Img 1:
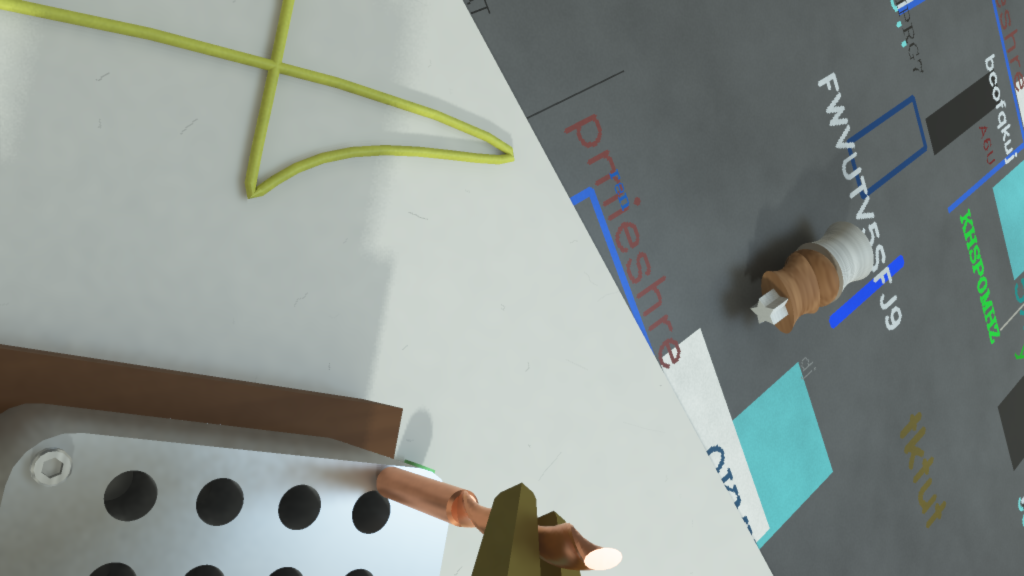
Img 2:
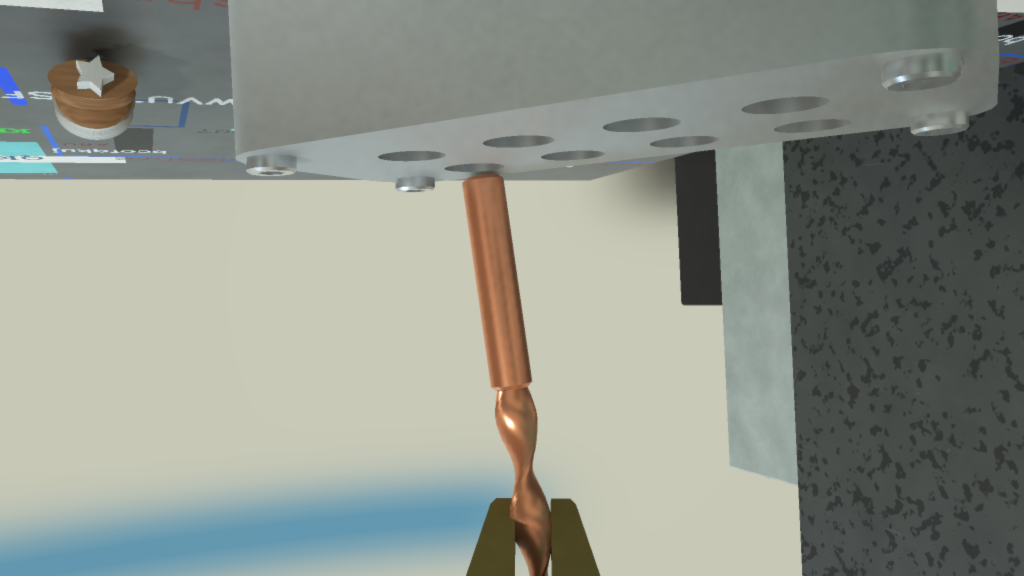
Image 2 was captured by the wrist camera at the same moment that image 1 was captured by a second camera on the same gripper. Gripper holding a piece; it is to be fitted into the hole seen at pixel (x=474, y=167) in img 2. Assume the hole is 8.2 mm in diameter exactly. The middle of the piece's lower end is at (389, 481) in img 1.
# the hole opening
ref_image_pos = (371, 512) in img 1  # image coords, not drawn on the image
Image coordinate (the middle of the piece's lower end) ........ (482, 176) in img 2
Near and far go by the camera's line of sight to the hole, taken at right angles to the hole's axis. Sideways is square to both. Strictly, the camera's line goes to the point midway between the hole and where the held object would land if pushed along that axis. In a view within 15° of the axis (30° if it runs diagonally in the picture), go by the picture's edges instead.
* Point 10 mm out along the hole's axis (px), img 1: (396, 523)
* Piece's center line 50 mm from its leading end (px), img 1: (527, 531)
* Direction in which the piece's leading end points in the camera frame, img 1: [-0.52, 0.05, 0.85]
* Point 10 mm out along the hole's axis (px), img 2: (478, 241)
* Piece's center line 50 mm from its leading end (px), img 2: (531, 523)
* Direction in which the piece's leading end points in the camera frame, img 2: [-0.14, -0.99, 0.01]
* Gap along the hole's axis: 0 mm
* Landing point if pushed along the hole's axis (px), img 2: (482, 173)
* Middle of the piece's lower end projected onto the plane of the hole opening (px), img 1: (388, 481)
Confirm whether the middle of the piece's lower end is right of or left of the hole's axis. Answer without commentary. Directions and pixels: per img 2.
Right
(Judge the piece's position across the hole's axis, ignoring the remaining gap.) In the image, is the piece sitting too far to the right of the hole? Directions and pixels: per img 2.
Yes
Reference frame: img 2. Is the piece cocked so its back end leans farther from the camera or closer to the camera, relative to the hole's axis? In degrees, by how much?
Closer, 1 deg
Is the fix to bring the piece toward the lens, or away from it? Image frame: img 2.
Toward the lens, 6 mm.
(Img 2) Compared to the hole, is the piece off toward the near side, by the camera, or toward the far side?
Toward the far side, 6 mm.
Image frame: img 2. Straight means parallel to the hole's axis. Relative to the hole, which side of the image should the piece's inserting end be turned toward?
Right
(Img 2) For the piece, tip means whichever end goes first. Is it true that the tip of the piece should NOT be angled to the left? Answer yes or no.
yes
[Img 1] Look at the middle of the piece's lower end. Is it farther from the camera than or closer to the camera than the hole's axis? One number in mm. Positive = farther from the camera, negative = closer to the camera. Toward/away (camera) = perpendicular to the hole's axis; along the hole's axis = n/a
1
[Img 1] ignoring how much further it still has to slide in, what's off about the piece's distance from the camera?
it's too far
